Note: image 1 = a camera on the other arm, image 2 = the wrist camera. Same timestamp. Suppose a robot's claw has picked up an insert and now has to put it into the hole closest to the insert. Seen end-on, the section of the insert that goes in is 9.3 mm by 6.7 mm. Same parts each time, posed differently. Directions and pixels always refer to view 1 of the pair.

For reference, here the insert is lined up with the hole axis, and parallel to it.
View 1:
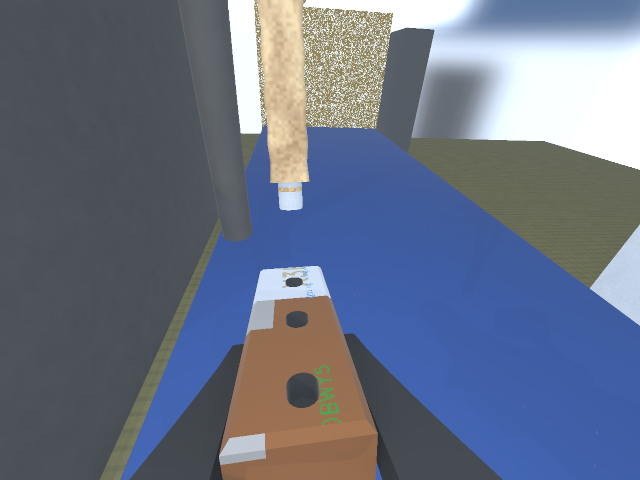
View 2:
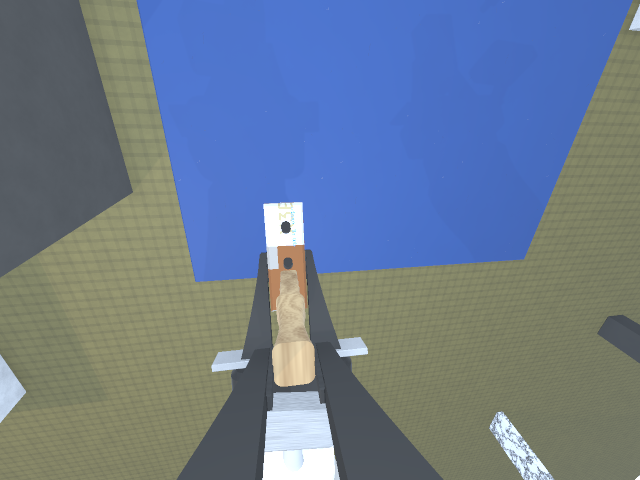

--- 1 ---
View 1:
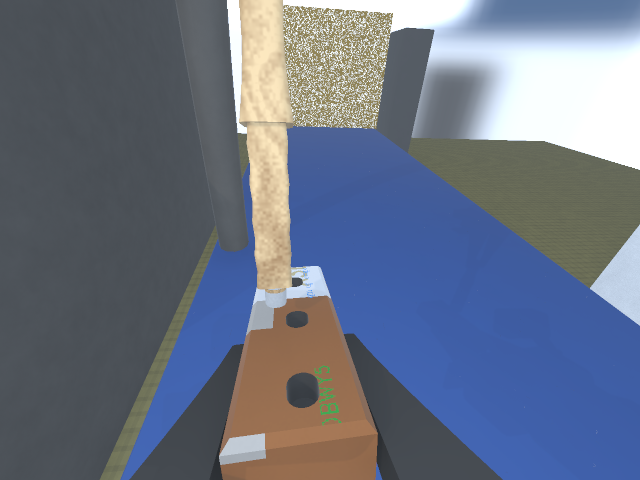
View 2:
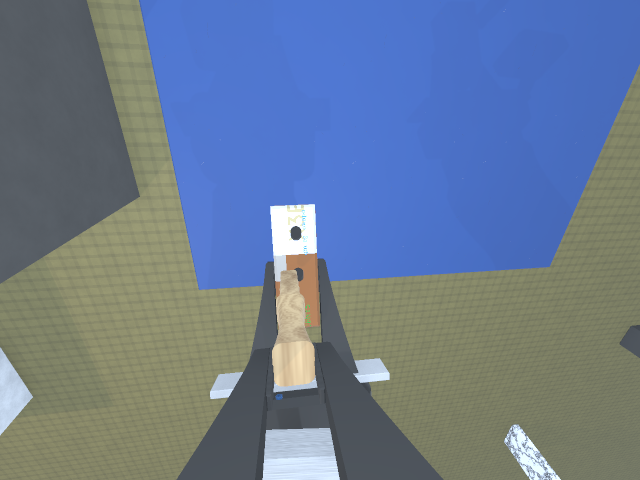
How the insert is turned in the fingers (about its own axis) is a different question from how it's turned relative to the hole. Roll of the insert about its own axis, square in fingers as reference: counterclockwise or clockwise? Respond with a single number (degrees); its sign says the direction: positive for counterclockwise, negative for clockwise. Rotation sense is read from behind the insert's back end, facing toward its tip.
0
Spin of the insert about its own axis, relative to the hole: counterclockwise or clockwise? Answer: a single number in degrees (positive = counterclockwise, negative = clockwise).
0
